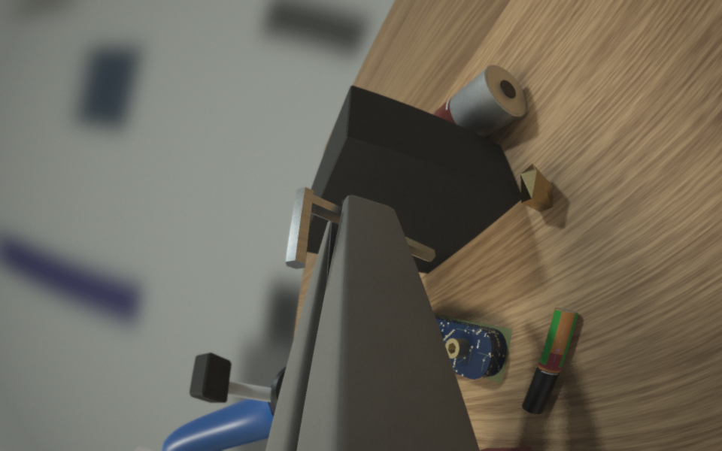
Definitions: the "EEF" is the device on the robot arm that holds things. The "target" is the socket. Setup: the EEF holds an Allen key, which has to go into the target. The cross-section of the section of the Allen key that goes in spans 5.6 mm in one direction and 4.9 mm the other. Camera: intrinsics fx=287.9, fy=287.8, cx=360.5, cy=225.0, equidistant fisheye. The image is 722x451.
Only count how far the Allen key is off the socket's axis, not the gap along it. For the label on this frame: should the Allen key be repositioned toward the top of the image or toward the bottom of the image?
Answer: Bottom
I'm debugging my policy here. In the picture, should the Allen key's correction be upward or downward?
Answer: Downward
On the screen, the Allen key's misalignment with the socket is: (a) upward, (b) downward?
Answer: (a) upward
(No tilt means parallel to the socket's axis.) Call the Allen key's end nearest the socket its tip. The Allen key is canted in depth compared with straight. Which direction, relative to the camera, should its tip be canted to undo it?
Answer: Toward the camera
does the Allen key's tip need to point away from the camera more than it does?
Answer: no
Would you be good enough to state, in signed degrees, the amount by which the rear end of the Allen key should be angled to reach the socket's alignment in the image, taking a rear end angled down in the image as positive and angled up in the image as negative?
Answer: +5°
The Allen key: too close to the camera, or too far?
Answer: Too close
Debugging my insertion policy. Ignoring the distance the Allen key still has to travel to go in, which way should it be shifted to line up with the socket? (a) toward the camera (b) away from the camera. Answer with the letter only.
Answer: b
